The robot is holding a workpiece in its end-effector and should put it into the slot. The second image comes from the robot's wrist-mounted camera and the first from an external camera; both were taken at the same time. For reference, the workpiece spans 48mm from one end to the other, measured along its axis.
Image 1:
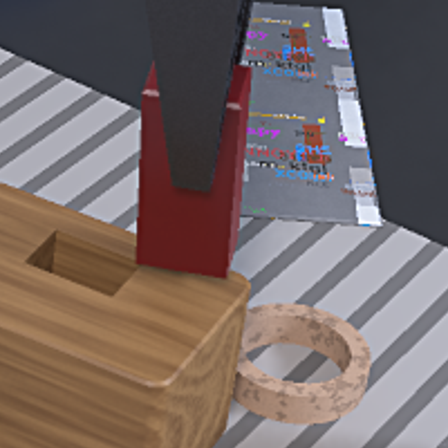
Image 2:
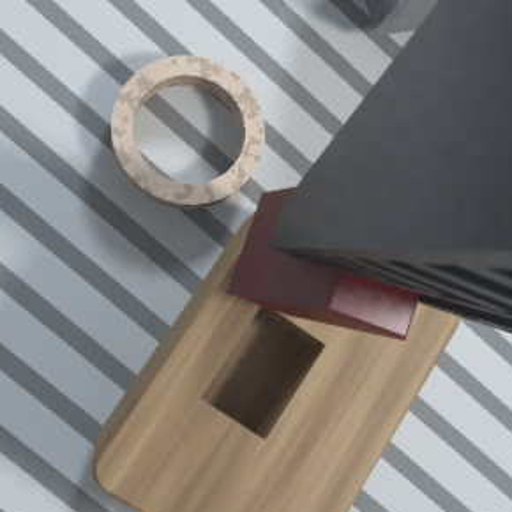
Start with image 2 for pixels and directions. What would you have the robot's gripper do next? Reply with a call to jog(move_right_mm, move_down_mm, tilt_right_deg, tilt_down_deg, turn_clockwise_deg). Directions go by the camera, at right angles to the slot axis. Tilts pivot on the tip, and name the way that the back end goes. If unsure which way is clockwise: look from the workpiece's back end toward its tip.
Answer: jog(-1.1, 21.5, -8, -5, 15)
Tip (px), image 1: (187, 252)
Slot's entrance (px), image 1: (83, 263)
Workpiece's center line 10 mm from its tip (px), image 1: (189, 218)
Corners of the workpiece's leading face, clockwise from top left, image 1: (150, 226), (234, 240), (224, 278), (139, 264)
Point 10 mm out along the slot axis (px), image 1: (88, 224)
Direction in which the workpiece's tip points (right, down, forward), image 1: [-0.01, 0.70, 0.71]
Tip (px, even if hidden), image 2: (275, 254)
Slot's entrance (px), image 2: (264, 370)
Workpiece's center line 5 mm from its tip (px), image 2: (284, 255)
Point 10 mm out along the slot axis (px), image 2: (274, 373)
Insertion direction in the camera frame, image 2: [-0.28, 0.10, 0.96]
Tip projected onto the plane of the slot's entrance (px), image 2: (271, 256)
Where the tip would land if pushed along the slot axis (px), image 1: (184, 268)
